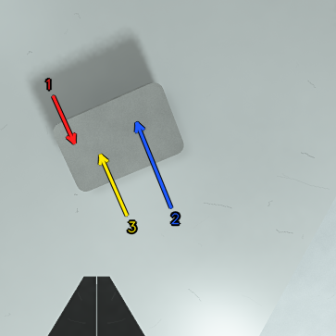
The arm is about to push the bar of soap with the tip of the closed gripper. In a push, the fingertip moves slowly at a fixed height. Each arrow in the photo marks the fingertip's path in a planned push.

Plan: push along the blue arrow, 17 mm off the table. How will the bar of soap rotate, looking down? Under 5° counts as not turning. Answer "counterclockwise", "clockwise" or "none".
counterclockwise
